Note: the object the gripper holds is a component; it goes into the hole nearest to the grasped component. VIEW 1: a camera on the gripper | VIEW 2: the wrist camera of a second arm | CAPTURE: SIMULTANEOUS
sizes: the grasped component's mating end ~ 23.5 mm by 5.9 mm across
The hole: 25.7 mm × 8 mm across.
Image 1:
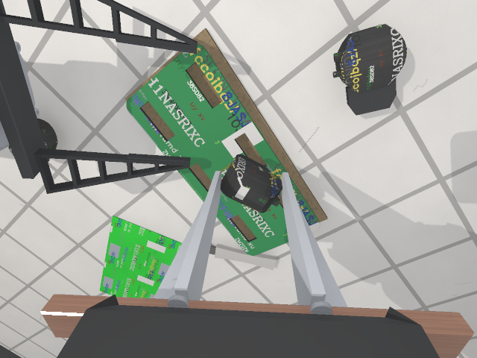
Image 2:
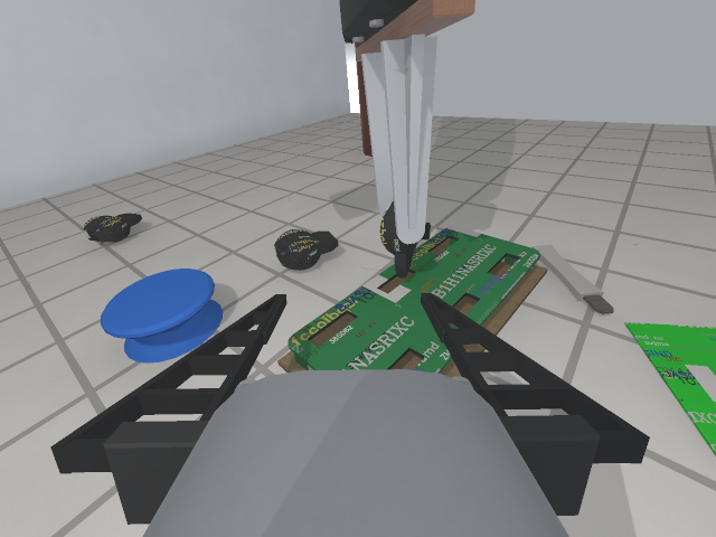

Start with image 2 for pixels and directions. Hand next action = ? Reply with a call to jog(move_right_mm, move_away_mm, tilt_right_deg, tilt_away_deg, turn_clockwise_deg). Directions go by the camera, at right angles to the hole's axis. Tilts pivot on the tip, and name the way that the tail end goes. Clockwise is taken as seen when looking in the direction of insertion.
jog(-4.4, -2.6, 1, -5, 27)

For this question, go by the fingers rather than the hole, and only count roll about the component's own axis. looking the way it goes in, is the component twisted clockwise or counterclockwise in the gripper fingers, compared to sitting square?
clockwise

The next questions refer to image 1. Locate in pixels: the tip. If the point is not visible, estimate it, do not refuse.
[251, 162]

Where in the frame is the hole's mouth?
[250, 152]

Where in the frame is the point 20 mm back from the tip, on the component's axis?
[251, 178]

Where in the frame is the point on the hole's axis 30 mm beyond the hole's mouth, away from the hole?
[245, 173]

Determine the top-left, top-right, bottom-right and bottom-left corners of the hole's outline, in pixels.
[234, 139], [244, 132], [266, 165], [256, 170]

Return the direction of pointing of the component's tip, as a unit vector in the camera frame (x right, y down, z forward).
[0.05, -0.48, 0.87]

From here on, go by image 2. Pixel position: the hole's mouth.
[397, 279]

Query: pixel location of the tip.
[404, 270]

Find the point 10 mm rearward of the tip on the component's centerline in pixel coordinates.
[404, 254]

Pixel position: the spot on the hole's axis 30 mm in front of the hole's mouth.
[396, 231]

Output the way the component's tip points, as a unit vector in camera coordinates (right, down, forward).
[0.09, 0.87, 0.48]

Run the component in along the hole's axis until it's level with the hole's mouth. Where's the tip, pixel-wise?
[404, 277]

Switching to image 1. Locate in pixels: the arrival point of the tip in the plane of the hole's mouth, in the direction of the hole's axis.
[252, 159]
